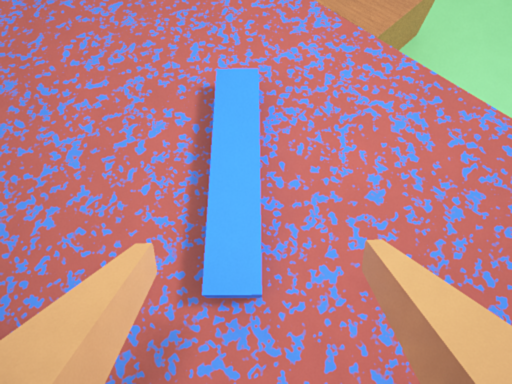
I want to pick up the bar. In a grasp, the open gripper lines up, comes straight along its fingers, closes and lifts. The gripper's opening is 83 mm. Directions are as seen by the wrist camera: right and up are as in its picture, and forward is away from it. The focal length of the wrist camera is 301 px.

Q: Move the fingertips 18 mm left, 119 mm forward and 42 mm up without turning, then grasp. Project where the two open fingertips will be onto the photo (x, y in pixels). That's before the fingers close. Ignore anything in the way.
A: (182, 172) and (286, 170)

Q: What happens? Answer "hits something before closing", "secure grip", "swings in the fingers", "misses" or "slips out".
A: secure grip

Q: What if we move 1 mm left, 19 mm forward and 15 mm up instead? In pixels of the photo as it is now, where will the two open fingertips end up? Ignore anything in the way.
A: (167, 216) and (347, 213)

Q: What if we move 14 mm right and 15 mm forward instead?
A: (197, 250) and (383, 247)

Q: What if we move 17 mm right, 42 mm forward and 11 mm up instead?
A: (213, 221) and (367, 218)

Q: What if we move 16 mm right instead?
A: (196, 257) and (404, 254)
